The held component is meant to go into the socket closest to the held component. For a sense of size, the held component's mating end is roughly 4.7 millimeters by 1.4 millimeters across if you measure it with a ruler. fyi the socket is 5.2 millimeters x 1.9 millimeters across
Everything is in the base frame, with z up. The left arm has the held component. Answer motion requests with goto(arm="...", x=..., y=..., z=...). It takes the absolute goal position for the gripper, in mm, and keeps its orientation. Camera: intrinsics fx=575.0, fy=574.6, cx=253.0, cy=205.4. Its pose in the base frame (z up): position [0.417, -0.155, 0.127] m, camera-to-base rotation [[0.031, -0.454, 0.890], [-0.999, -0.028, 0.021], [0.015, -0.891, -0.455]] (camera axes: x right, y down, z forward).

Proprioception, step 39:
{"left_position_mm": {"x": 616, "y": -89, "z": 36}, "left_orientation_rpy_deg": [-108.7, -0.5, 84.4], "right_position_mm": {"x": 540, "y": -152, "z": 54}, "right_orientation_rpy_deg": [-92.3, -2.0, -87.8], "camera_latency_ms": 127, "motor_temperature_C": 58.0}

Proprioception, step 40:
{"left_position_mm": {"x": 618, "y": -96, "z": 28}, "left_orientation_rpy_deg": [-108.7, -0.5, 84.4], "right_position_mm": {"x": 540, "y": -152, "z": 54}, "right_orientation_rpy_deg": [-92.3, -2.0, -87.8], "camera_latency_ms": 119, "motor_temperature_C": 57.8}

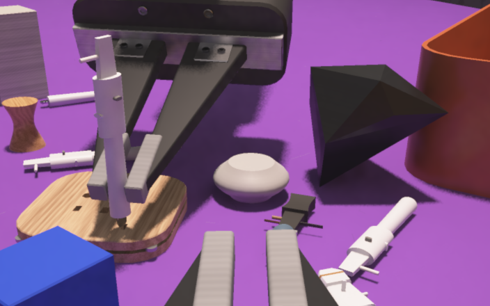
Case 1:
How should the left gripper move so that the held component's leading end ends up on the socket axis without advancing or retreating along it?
goto(arm="left", x=621, y=-96, z=28)
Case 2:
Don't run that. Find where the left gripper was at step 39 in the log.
{"x": 616, "y": -89, "z": 36}
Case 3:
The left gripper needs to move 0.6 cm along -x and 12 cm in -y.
goto(arm="left", x=612, y=-216, z=28)
